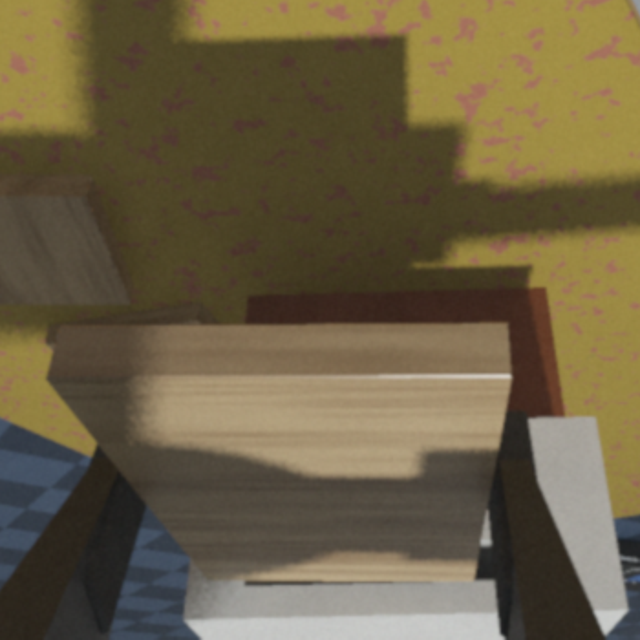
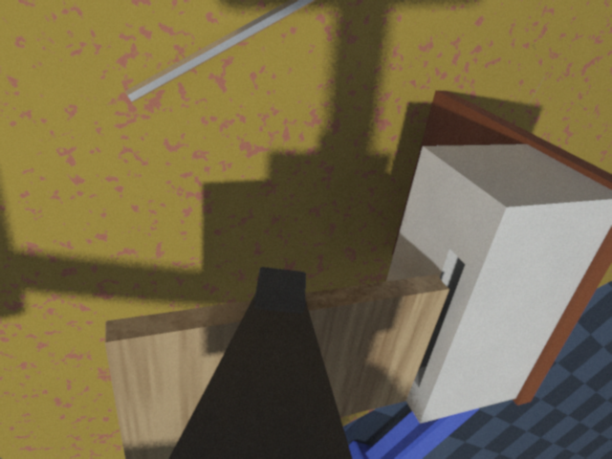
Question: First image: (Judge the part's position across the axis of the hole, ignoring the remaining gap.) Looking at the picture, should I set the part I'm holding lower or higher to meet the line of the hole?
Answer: higher
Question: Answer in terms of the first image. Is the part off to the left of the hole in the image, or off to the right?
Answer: It's off to the left.
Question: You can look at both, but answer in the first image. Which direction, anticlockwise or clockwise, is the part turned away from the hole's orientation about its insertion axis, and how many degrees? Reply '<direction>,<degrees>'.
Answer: clockwise,2
